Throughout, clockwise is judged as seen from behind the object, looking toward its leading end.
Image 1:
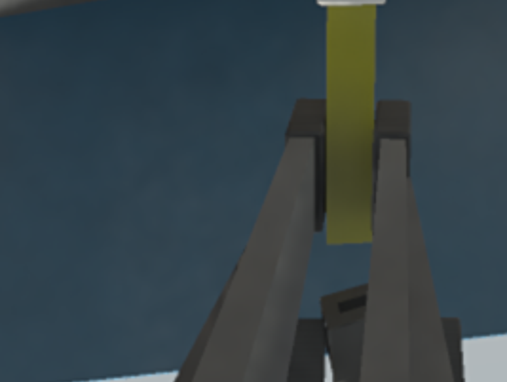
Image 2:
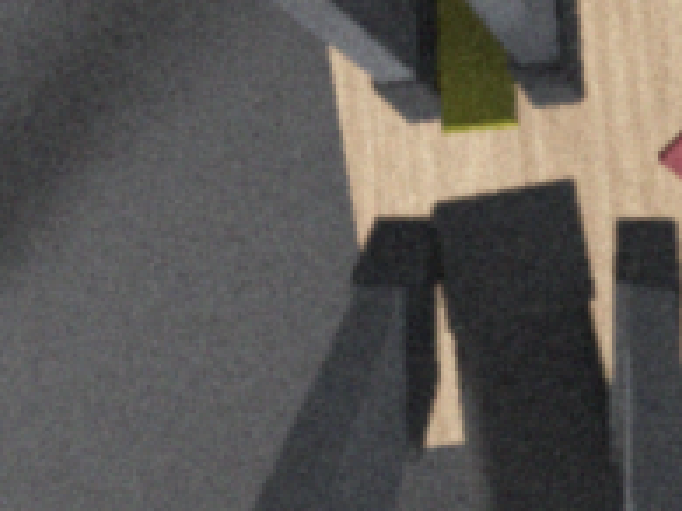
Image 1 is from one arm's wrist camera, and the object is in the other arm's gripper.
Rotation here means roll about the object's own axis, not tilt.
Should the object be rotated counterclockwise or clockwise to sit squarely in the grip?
Counterclockwise

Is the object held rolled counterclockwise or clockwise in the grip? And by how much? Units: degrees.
9.2° clockwise
